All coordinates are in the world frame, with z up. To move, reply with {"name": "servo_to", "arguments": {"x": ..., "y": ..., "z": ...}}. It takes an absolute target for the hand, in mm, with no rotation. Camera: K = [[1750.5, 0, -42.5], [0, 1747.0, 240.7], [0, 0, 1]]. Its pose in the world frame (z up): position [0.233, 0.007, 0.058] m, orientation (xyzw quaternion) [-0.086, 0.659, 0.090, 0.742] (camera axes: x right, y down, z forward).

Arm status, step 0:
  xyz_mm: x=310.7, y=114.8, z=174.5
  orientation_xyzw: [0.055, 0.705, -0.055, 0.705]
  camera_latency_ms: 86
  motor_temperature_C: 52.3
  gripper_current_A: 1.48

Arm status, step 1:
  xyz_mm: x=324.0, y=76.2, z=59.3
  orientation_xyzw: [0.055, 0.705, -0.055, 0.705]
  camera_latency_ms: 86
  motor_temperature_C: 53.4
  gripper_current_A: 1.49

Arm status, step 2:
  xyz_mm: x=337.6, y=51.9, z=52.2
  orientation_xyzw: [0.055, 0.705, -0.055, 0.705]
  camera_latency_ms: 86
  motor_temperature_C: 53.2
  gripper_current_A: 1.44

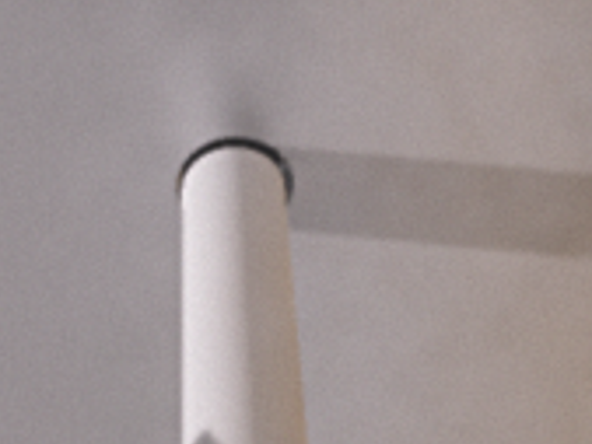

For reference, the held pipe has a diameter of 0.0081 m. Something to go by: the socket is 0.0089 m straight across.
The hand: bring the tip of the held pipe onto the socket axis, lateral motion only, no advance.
{"name": "servo_to", "arguments": {"x": 337.6, "y": 52.0, "z": 52.0}}
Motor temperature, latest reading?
53.2 C
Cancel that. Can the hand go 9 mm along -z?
{"name": "servo_to", "arguments": {"x": 337.6, "y": 51.9, "z": 43.2}}
